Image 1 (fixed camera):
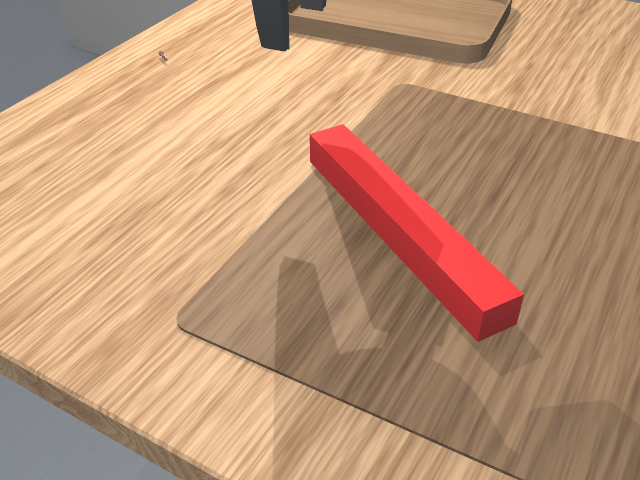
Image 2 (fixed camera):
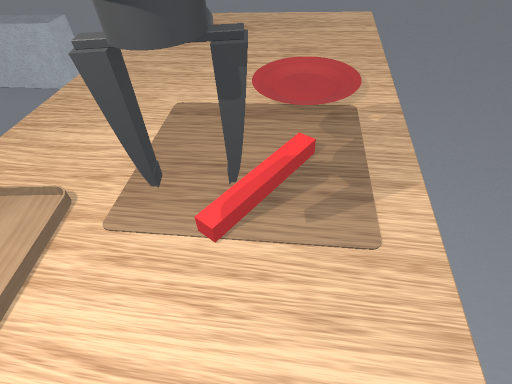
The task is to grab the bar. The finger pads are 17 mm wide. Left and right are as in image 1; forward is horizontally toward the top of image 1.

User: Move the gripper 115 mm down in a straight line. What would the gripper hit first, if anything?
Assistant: The table
